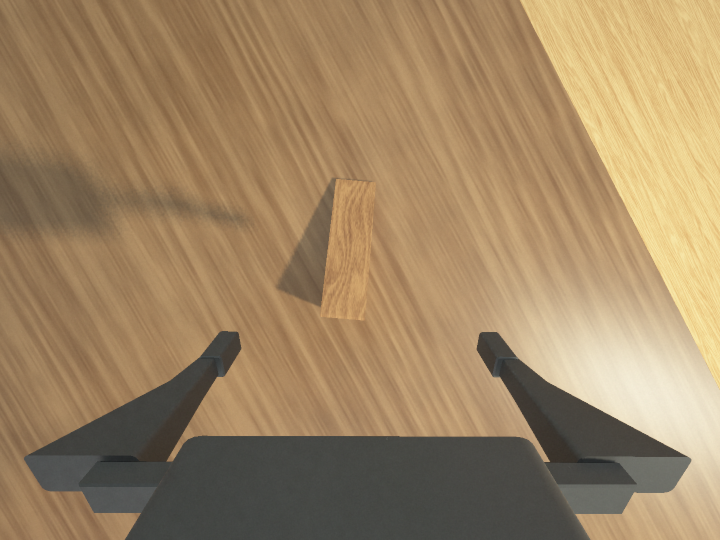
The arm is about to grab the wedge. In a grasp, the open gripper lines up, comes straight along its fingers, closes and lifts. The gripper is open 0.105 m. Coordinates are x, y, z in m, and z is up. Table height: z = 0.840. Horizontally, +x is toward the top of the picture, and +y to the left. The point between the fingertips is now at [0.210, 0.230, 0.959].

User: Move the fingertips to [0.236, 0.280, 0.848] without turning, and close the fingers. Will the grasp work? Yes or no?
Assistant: No

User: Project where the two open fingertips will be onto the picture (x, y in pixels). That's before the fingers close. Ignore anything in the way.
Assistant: [235, 272] and [362, 273]

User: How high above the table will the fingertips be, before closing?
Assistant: 0.008 m
